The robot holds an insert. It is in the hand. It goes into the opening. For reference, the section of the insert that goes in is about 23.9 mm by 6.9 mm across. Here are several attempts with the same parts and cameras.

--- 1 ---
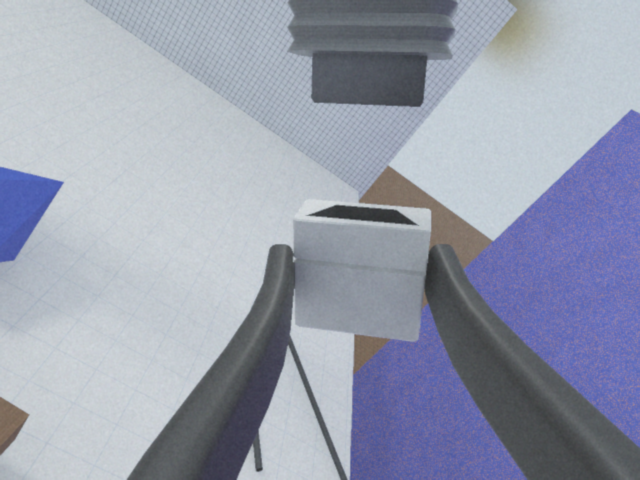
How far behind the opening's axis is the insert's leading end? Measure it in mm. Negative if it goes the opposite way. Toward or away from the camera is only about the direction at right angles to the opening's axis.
-8

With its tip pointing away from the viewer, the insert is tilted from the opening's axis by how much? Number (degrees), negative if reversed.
-9

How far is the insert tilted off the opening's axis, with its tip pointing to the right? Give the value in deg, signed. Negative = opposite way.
-1

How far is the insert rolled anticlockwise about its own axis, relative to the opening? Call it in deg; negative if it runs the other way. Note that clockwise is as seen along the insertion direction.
-2
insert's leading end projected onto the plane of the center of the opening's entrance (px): (362, 226)

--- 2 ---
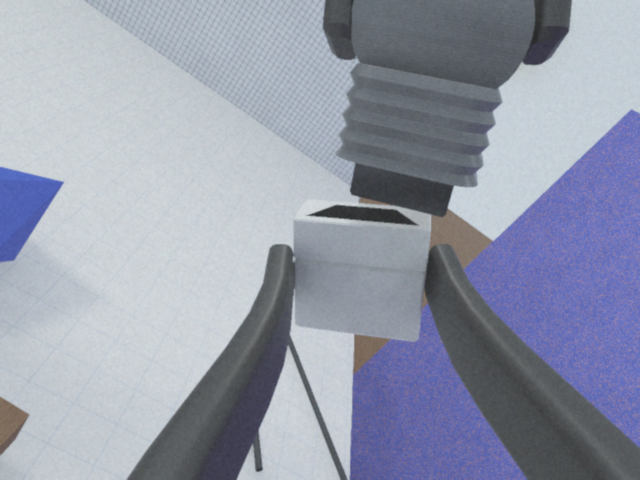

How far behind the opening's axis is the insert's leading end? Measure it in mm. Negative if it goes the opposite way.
-2

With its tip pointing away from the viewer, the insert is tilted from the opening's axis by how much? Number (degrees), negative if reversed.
-3

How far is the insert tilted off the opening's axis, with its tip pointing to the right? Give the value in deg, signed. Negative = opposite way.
-9

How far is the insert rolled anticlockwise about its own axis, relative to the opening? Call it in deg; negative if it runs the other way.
-5
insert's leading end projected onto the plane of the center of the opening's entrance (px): (396, 218)

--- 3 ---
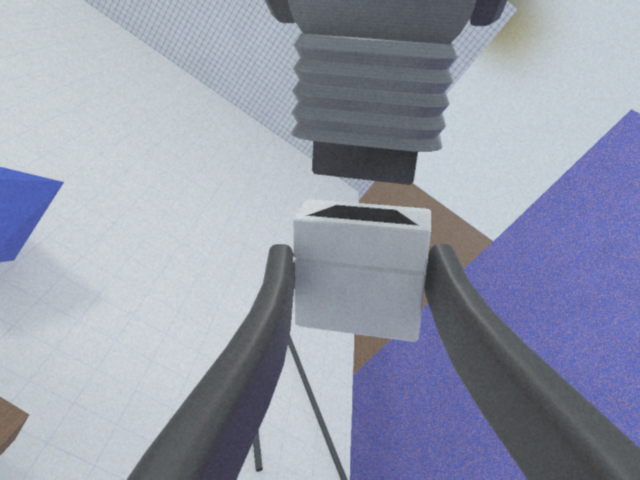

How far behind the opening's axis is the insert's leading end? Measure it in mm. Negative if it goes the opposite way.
-5

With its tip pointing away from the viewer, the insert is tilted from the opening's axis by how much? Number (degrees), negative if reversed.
0

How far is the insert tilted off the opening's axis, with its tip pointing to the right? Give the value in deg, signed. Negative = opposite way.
-3

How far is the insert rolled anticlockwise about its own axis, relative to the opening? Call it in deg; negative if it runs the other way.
+2
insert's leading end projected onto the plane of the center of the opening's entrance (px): (360, 221)

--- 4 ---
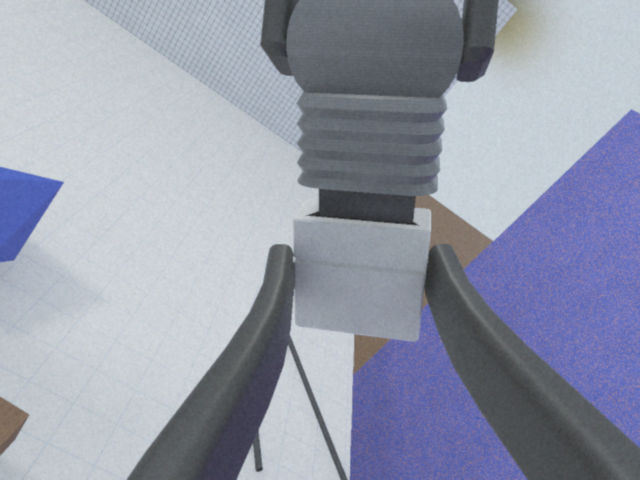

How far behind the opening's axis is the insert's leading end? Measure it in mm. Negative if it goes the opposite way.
-1

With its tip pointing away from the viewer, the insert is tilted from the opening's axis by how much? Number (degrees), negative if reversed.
0

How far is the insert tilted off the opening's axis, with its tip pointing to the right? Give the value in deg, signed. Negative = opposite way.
0

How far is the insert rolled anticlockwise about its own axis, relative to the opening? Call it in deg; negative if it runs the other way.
0
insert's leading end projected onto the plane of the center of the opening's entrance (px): (366, 215)

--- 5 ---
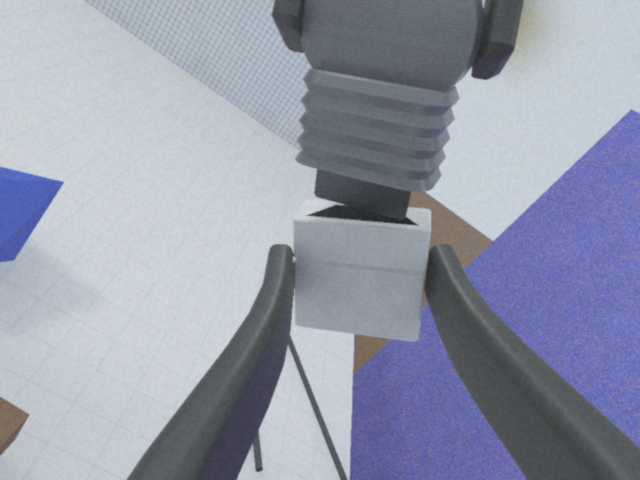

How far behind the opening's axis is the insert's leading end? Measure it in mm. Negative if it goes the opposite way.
-3

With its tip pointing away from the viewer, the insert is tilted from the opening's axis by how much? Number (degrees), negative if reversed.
0

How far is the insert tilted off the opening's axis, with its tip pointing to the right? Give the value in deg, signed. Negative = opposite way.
-6

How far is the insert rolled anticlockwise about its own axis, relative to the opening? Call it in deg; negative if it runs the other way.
-11
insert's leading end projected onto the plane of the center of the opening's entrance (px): (361, 217)

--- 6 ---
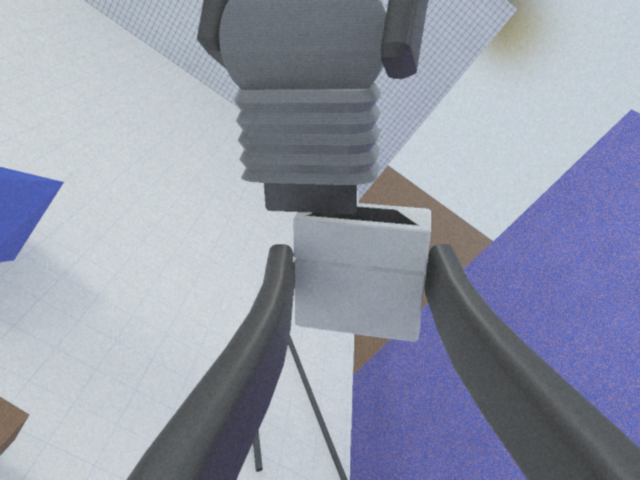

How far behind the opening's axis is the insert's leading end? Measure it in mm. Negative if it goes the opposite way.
+1

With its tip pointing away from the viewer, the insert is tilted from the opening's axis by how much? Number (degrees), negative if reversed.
-2

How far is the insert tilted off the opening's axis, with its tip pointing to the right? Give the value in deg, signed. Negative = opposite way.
+2

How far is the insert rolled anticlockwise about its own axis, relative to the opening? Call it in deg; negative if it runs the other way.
+1
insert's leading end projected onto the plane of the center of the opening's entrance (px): (313, 210)

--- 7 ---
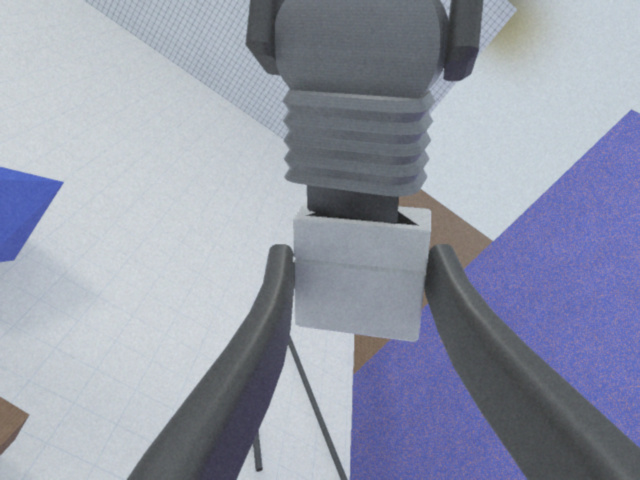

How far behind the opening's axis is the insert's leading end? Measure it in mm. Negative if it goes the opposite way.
0

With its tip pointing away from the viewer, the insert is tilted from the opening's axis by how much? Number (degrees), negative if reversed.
0

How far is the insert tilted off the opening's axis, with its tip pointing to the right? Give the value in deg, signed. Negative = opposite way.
0

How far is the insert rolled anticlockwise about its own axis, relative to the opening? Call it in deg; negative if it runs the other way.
-9
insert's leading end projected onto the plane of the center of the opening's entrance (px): (354, 213)

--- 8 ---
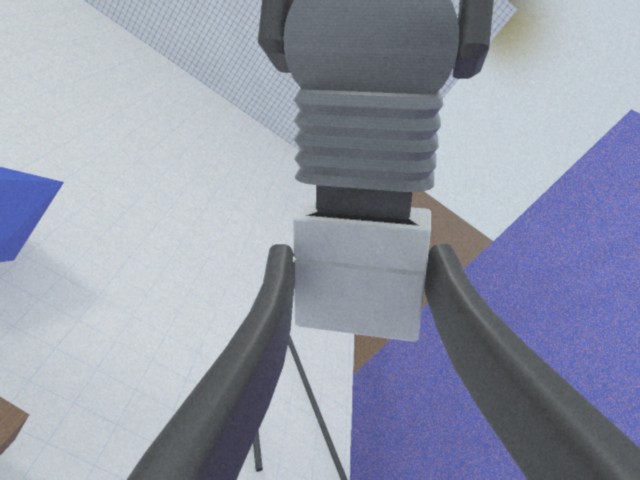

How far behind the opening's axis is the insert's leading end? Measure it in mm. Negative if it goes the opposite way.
0

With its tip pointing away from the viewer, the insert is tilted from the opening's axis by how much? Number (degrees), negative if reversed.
0

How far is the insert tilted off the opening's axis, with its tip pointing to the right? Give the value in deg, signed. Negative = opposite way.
0

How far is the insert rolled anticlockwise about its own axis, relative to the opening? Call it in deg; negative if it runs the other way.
0
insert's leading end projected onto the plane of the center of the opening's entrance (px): (363, 213)
